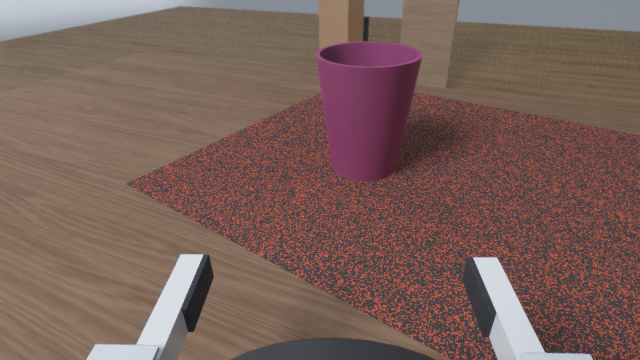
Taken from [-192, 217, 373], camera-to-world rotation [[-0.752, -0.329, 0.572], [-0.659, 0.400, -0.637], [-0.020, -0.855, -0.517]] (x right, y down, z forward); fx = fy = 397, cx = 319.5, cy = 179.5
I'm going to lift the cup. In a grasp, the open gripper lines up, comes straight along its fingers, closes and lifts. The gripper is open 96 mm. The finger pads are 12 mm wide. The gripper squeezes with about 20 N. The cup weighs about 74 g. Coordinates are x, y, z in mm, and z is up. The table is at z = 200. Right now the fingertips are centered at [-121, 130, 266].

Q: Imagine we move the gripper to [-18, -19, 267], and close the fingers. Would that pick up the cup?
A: No
